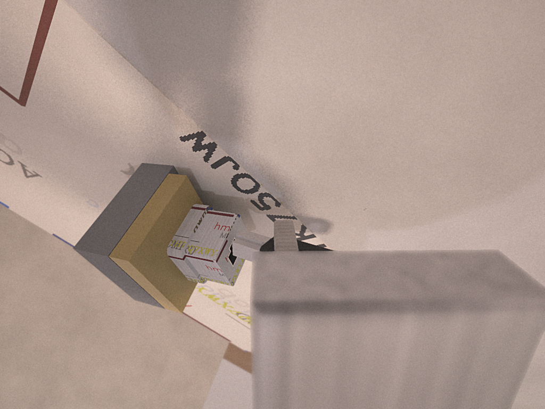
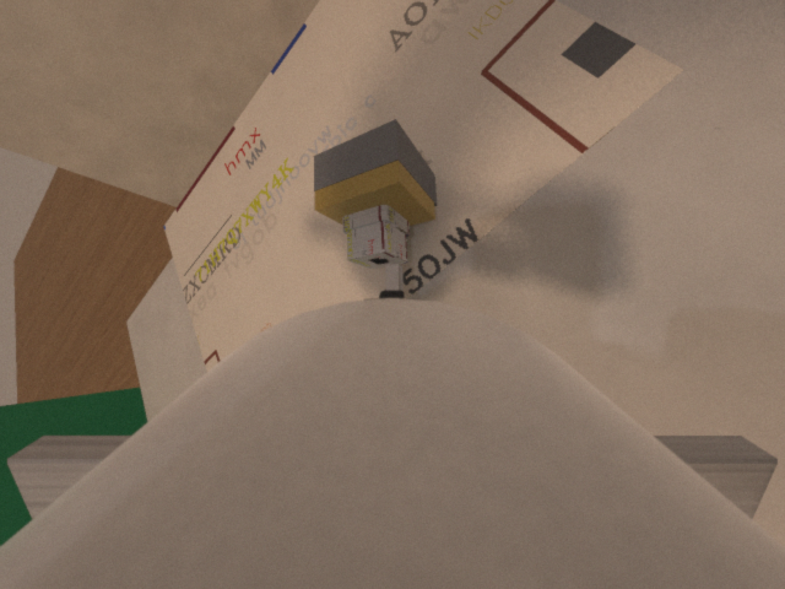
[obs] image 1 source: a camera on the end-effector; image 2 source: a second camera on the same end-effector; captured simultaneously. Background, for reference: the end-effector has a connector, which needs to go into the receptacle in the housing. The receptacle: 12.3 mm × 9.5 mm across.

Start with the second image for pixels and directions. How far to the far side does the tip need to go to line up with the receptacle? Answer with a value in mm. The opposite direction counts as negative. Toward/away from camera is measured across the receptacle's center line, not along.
+4.5
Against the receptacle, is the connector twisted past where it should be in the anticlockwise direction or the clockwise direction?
clockwise
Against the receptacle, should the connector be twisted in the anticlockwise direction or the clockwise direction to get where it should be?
anticlockwise
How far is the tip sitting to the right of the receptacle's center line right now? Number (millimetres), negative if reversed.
+7.3
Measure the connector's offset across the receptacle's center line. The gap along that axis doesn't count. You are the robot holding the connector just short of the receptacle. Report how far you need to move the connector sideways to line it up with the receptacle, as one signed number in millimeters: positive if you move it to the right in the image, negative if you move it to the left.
-7.3 mm
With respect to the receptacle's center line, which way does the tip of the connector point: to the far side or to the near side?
Far side
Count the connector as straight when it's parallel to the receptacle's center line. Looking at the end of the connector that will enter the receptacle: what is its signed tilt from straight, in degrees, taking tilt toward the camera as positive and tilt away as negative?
-9°
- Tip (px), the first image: (240, 242)
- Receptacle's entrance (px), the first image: (235, 250)
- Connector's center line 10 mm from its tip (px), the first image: (258, 248)
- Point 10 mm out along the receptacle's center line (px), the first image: (254, 254)
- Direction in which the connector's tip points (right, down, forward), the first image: [-0.85, -0.21, 0.49]
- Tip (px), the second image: (392, 268)
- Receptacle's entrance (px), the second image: (378, 261)
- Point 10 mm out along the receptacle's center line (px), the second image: (379, 278)
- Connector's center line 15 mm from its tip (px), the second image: (392, 294)
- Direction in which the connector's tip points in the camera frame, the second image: [-0.01, -0.95, 0.31]
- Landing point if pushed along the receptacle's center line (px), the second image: (391, 258)
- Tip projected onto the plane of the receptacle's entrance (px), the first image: (229, 240)
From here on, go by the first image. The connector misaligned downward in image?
No
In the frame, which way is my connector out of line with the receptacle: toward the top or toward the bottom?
top
